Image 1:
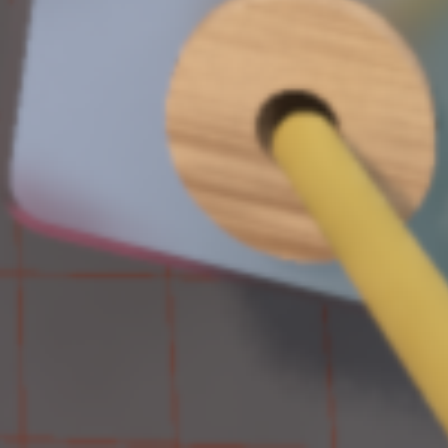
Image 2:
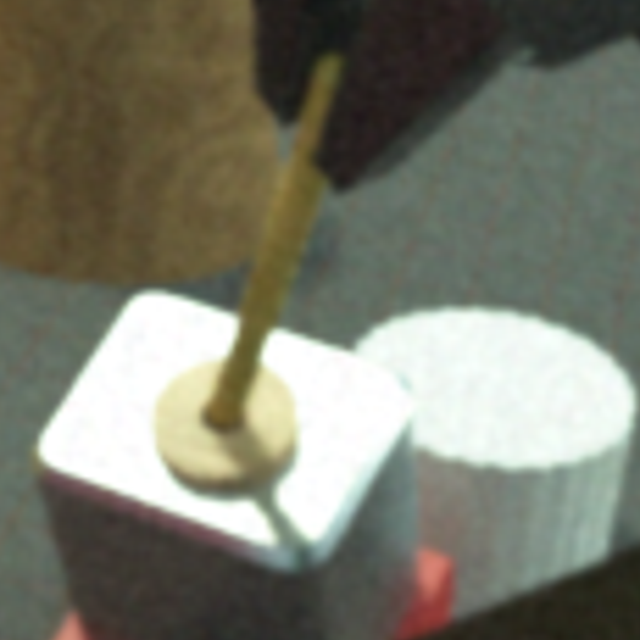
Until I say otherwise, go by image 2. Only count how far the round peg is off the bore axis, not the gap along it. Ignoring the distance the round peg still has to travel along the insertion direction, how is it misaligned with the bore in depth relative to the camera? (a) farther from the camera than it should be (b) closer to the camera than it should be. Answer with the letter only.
b
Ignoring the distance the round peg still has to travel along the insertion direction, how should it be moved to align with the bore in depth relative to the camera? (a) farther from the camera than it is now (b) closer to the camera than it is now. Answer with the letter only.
a
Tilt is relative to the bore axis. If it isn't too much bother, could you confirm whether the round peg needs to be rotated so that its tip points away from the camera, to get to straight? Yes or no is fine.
No
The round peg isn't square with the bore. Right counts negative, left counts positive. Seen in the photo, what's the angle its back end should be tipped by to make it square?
16°
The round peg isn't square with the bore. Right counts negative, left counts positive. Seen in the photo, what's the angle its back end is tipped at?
-16°
